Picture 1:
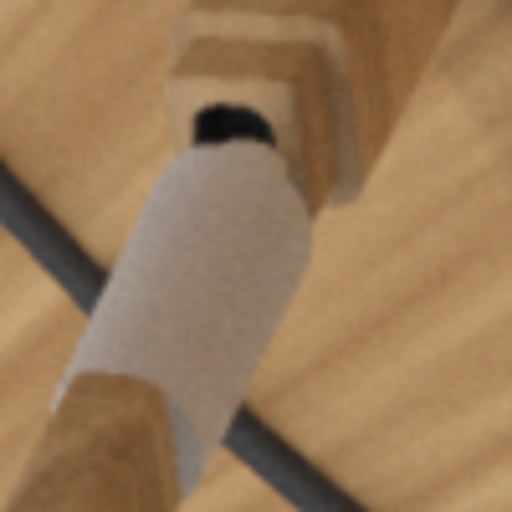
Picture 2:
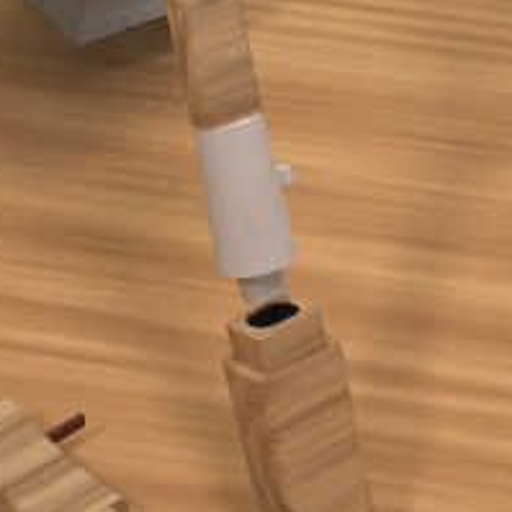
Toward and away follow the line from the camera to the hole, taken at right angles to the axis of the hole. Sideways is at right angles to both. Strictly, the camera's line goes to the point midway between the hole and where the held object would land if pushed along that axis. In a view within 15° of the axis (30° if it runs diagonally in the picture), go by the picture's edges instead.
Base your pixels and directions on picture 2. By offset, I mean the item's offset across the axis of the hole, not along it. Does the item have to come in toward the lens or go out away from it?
in
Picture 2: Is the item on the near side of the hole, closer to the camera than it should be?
No
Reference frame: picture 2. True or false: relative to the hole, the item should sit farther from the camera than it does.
False
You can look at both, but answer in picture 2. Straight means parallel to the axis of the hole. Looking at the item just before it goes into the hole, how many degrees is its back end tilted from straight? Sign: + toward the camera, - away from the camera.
-3°
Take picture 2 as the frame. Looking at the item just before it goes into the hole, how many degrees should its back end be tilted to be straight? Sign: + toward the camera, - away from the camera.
+3°
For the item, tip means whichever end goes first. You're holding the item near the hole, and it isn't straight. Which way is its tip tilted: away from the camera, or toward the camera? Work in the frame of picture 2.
toward
